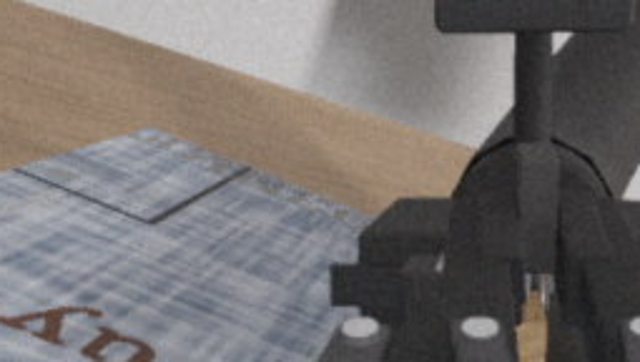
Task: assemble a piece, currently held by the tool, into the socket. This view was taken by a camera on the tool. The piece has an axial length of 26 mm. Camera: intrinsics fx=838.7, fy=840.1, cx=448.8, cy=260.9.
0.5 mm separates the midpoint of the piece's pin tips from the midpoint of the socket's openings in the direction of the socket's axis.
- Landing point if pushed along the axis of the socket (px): (532, 294)
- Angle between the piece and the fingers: 93.0°
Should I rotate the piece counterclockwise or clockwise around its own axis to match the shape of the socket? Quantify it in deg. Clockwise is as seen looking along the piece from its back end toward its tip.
0.0°
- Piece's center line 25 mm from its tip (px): (537, 158)
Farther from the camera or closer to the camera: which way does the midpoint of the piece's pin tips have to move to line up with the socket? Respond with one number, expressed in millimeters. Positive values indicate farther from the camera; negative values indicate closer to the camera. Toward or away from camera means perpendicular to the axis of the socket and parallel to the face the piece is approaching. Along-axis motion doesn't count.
-5.0
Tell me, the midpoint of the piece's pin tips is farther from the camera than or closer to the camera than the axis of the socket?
Farther
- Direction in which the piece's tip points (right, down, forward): [0.01, 0.91, 0.42]
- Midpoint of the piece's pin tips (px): (532, 291)
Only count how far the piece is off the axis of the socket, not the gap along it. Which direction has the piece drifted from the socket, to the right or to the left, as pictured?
It has drifted to the right.
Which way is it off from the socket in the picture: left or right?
Right
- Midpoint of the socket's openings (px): (524, 307)
